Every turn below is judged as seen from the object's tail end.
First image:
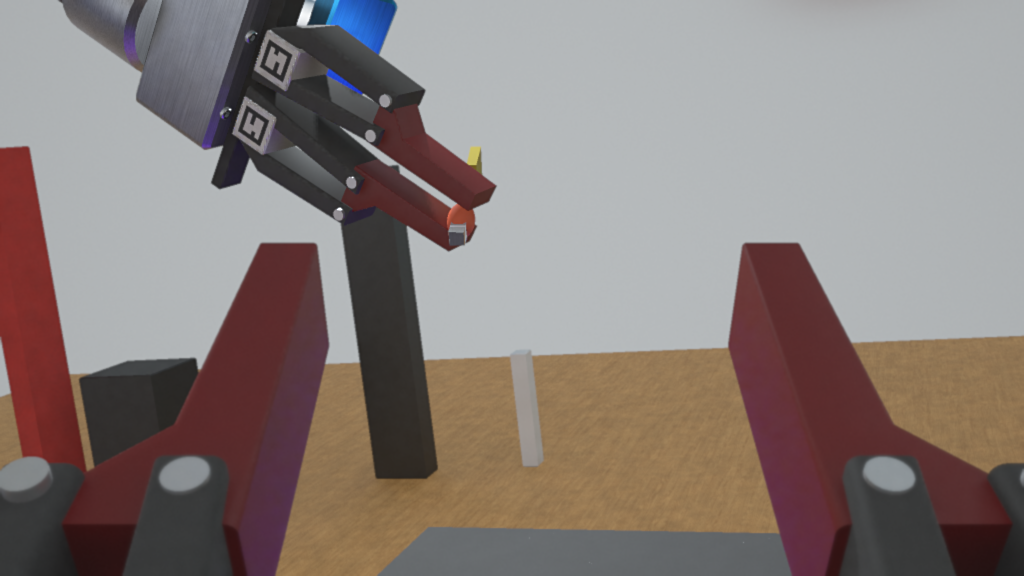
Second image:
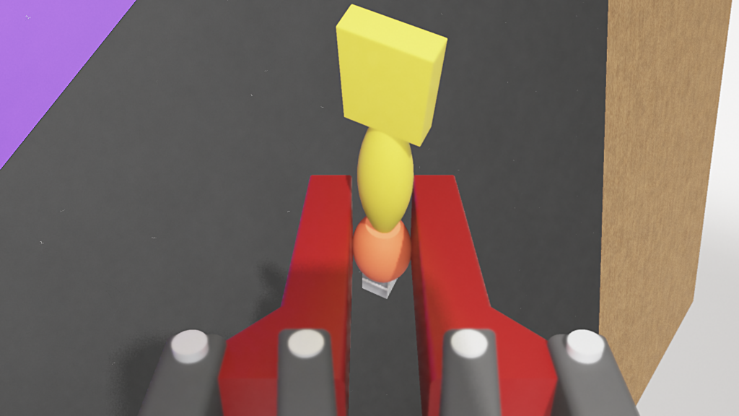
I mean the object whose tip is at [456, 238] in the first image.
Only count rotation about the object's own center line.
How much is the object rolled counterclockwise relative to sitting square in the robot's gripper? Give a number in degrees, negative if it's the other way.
-26
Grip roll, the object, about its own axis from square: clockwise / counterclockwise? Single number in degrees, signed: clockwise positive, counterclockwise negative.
26
